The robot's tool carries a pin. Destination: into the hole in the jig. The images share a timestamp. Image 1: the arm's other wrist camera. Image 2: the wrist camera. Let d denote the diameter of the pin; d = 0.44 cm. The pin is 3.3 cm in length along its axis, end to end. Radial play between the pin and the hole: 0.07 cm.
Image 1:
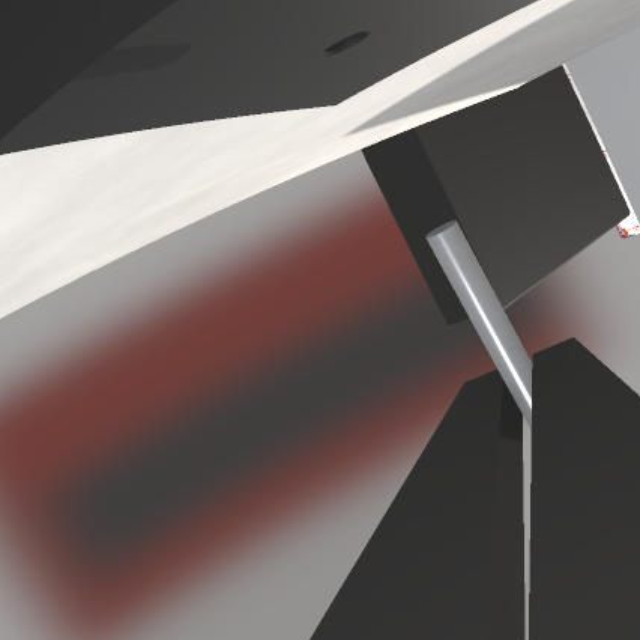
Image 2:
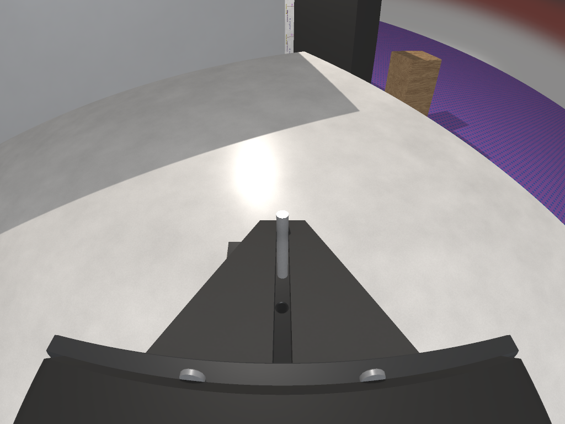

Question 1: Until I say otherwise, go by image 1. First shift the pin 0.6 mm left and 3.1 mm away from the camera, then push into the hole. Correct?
No. That move goes the wrong way. Swing the pin's back end 2° left and 7° toward the camera, pivoting on its tip. Shift the pin 0.6 mm left and 3.1 mm toward the camera. Then slide it straight in.
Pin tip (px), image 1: (441, 229)
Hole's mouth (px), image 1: (345, 43)
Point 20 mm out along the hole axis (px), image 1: (415, 187)
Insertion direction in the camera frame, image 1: [-0.43, -0.88, -0.22]
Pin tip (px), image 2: (282, 274)
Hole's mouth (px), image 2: (281, 307)
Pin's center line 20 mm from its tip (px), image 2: (282, 241)
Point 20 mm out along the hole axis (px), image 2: (281, 288)
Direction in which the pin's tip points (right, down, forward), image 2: [0.00, 0.78, 0.62]
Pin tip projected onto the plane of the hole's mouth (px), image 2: (282, 302)
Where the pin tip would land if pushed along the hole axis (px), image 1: (352, 46)
